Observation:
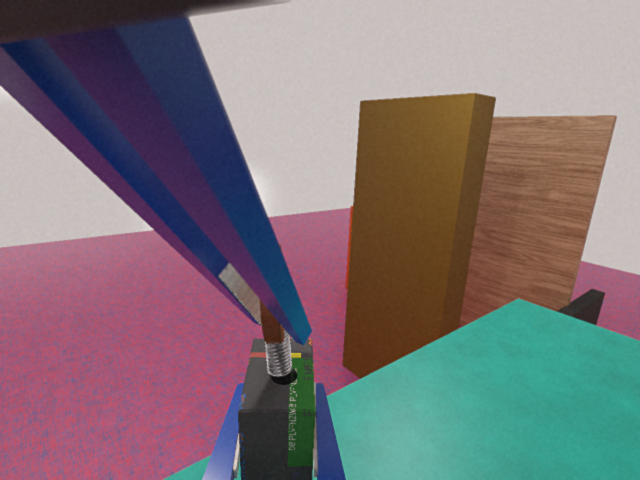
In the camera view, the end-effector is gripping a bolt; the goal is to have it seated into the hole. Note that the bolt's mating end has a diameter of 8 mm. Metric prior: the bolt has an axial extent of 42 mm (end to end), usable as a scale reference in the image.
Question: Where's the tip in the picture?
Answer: (279, 369)

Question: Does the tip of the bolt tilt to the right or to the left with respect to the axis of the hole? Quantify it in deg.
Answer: 3.9° right

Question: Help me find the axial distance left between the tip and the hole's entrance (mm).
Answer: 0

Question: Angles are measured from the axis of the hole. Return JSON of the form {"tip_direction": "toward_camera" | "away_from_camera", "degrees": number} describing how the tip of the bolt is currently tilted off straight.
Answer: {"tip_direction": "toward_camera", "degrees": 3.1}

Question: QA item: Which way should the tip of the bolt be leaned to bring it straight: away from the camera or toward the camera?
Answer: The tip should be leaned 3.1° away from the camera.

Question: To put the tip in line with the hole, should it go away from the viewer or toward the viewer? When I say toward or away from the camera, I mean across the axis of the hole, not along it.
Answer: Toward

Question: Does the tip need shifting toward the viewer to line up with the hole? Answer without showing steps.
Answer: Yes

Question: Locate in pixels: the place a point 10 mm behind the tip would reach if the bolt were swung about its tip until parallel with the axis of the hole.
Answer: (279, 343)

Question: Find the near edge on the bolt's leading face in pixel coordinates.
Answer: (279, 377)

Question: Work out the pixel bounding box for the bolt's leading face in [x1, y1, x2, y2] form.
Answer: [267, 362, 291, 377]

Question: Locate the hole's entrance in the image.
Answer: (284, 375)

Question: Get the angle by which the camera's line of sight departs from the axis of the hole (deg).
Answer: 49.9

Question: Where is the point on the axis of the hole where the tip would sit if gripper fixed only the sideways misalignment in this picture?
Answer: (284, 374)

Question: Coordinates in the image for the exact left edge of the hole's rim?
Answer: (270, 375)

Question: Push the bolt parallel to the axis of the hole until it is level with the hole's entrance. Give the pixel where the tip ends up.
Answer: (279, 370)

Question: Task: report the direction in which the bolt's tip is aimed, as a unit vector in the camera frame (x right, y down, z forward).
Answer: [0.03, 0.95, 0.30]
